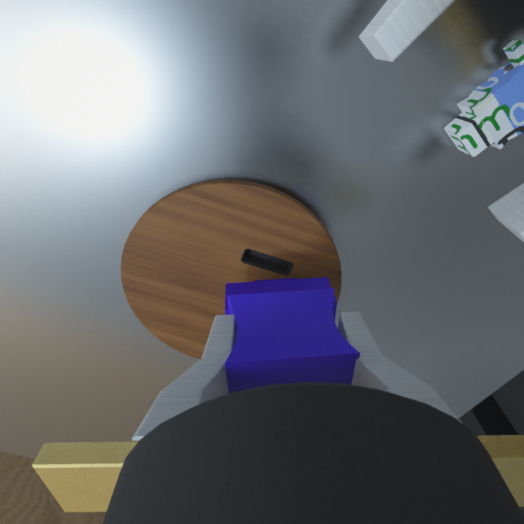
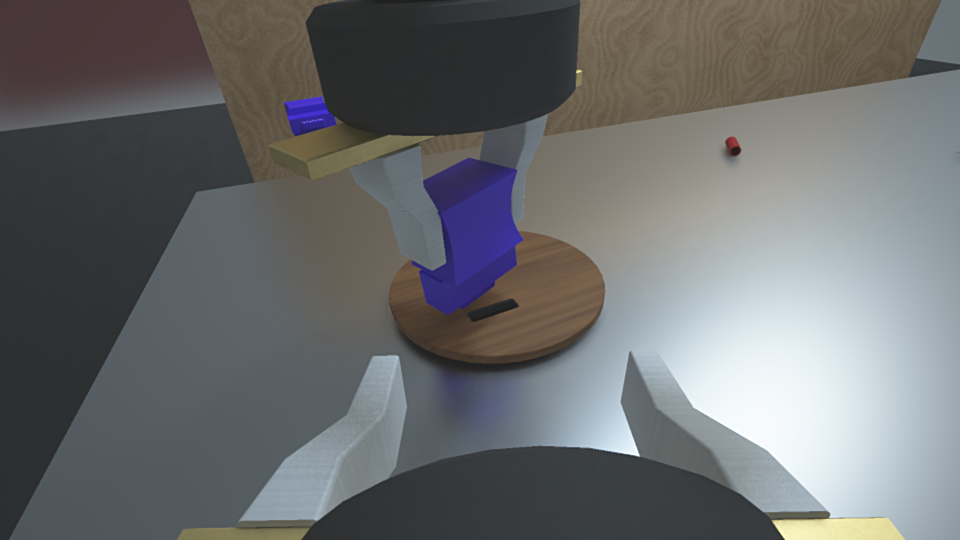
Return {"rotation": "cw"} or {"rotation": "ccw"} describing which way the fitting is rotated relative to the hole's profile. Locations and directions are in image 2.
{"rotation": "ccw"}
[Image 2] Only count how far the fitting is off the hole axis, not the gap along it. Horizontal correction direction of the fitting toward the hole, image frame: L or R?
R
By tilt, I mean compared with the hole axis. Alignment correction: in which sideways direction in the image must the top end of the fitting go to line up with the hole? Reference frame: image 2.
Right
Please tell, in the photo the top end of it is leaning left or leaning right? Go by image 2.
left
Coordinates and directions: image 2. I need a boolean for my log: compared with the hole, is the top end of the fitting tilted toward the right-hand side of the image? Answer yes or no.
no
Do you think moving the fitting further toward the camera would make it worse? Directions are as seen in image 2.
No
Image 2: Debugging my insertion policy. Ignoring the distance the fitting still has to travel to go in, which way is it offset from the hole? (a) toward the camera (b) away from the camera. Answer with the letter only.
b
